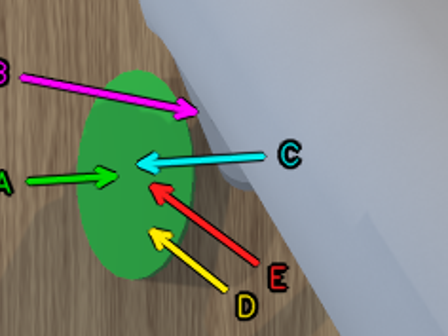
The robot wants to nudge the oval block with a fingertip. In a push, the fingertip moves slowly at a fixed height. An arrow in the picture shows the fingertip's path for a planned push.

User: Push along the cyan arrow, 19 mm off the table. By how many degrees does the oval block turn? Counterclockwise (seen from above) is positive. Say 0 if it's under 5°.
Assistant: 21
